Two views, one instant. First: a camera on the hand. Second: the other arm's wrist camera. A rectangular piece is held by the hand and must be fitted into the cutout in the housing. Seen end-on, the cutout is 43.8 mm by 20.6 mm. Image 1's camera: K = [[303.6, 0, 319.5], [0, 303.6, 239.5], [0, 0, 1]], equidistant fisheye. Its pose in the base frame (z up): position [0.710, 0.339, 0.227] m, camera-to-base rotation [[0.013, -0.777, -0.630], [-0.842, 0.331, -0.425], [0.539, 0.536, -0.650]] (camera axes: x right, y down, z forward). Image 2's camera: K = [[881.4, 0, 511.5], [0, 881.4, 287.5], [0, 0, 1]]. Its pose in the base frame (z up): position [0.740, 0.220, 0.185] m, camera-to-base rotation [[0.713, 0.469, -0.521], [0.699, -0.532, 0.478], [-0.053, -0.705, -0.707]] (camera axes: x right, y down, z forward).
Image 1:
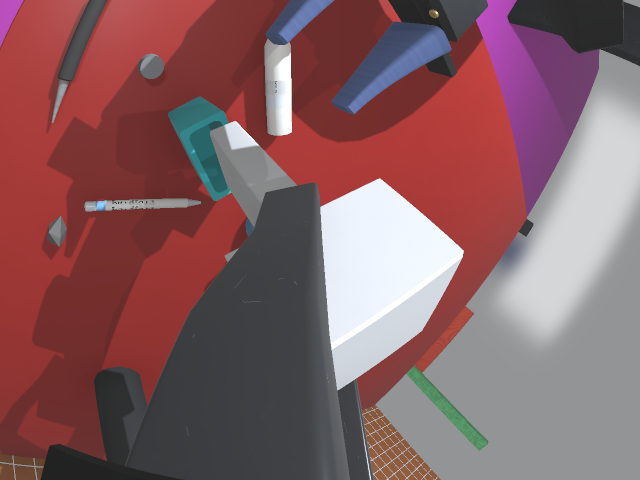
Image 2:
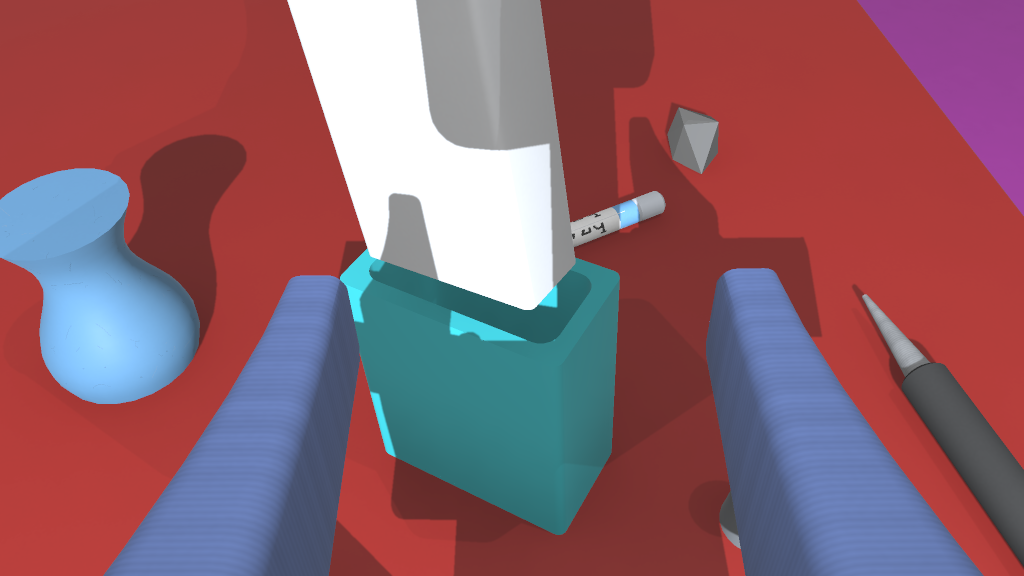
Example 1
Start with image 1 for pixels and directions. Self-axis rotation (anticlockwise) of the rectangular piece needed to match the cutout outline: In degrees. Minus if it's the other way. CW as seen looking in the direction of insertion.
4
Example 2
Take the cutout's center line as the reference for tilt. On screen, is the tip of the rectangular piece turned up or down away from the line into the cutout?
up
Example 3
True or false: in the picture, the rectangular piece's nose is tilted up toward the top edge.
True
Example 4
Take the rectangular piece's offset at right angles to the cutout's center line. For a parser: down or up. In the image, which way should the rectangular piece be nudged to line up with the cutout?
down
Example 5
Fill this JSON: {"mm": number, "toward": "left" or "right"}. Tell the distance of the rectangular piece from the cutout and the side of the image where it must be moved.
{"mm": 5.4, "toward": "left"}
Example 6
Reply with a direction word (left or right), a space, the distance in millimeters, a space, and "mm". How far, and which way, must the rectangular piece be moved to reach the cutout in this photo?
left 5.4 mm
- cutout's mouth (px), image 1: (217, 158)
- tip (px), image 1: (231, 155)
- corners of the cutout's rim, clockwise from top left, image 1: (187, 135), (219, 118), (245, 178), (217, 194)
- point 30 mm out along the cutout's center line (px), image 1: (233, 177)
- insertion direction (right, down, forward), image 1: [-0.54, -0.54, 0.65]
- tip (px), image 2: (468, 257)
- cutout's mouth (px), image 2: (478, 277)
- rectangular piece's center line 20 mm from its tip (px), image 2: (447, 167)
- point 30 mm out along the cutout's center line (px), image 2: (464, 157)
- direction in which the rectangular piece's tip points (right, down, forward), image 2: [0.15, 0.76, 0.63]
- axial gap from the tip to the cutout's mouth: 0.0120 m
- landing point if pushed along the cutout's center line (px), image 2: (474, 301)
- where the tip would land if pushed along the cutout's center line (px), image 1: (225, 149)
